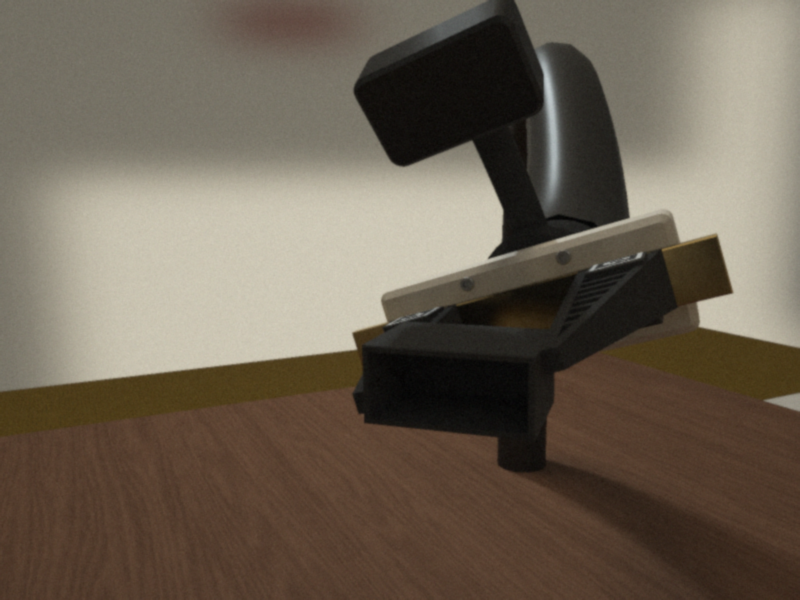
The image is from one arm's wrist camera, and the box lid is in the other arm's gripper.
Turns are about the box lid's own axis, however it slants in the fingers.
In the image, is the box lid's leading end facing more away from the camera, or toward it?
toward
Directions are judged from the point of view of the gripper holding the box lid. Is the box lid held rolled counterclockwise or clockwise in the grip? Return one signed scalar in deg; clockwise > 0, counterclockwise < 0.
-17
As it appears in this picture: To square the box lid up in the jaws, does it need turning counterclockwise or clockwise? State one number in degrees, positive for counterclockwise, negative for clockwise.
17
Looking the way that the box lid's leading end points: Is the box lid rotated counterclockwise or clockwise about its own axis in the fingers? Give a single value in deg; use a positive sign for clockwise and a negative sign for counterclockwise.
-17
